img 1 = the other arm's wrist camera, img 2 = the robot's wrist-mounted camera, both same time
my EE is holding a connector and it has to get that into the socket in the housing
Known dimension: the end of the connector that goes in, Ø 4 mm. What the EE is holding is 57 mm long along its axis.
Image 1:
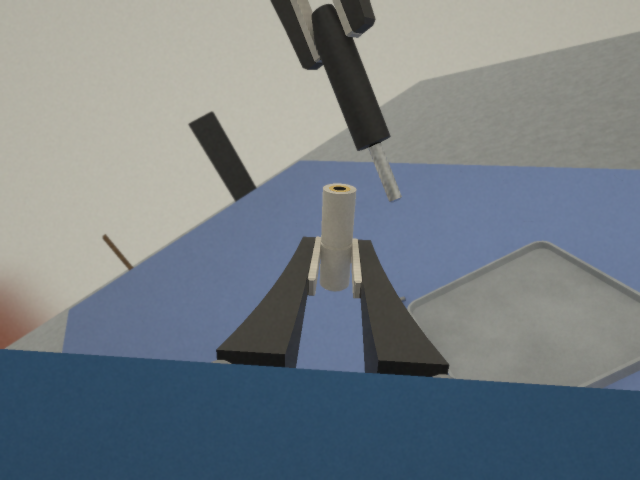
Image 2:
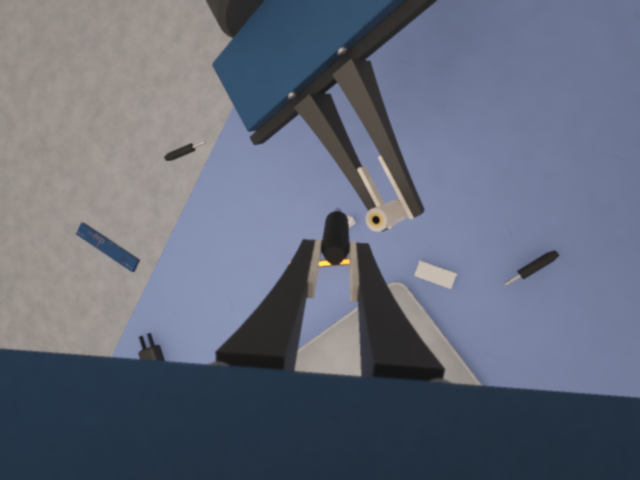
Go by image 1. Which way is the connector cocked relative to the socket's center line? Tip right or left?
right

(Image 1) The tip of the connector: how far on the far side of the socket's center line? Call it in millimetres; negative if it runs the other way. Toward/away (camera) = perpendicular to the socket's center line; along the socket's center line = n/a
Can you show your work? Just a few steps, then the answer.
Image 1: tip at x=396, y=201, socket at x=339, y=188
Image 2: tip at x=337, y=211, socket at x=376, y=220
Let g be the gap along the axis, d the offset away from image 1's camera, and s the offset to the right in image 1
s ≈ 17.8 mm
In image 1 it looks -2.8 mm out along the axis: 0.95 g + 0.31 d - 0.02 s = -2.8
In image 2 it looks -11.7 mm across the axis (down is positive): 1.0 d - 0.07 s = -11.7
Solving: g = 0.8 mm, d = -10.5 mm
=> -10.5

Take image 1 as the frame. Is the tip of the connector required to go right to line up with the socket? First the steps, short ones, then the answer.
Tip at x=396, y=201, socket at x=339, y=188
Gap along the axis ≈ 0.9 mm
Pushed straight in, it lands at x=395, y=203
Its miss has a component of 57.2 px right
Scale that way ≈ 3.21 px/mm
Offset = 57.2 / 3.21 = 17.8 mm
=> no

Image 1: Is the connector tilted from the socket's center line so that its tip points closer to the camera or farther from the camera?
closer

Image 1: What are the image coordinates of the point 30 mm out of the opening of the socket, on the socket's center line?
x=345, y=90

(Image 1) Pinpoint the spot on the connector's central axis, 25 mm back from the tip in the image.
x=364, y=121

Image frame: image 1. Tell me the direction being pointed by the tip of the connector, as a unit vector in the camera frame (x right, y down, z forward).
[0.38, 0.92, 0.09]

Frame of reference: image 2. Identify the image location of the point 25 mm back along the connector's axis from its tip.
x=336, y=227

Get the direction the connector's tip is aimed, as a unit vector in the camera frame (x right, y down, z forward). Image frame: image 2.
[0.05, -0.35, 0.94]

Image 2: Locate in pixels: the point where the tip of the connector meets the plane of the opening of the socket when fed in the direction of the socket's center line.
x=338, y=210

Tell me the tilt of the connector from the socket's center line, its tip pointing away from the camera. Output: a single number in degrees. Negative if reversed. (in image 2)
28

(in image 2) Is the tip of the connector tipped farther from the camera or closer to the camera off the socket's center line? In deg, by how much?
28 degrees farther
